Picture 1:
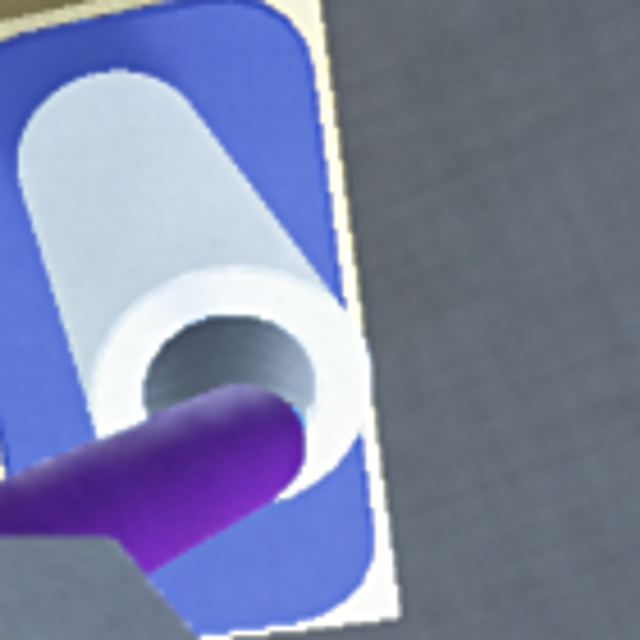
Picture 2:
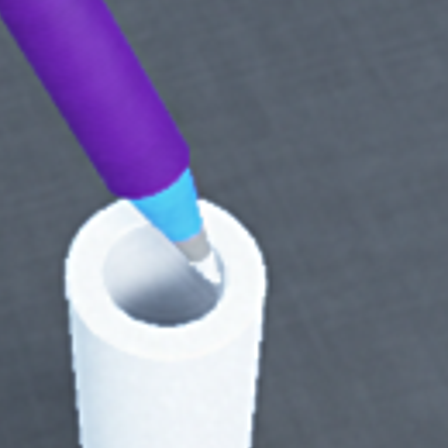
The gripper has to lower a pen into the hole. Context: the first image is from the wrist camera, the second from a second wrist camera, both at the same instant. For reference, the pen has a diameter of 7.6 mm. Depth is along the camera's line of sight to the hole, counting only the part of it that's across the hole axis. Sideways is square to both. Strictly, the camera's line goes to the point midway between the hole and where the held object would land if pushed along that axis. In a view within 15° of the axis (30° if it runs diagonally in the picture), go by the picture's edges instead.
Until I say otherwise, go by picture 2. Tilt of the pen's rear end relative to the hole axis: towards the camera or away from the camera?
away
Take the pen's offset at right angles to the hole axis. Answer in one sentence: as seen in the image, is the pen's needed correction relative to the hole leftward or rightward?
Its needed correction is leftward.
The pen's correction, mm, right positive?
-4.5 mm
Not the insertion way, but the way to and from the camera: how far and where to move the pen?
1.3 mm farther from the camera
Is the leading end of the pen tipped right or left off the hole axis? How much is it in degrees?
22° right
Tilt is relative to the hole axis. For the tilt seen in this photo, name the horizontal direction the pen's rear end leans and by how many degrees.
Left, 22°
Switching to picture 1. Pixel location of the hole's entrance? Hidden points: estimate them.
(228, 391)
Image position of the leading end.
(305, 413)
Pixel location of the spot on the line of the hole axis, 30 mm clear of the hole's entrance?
(310, 552)
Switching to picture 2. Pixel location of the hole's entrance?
(163, 271)
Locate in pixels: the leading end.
(215, 280)
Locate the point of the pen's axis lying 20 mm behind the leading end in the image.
(125, 131)
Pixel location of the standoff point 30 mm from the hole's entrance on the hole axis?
(163, 81)
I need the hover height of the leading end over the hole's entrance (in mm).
1.4
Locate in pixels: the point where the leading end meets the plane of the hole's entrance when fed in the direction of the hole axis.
(215, 287)
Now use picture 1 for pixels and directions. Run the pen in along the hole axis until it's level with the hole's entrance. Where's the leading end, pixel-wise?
(301, 406)
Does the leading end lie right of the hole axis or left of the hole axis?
right
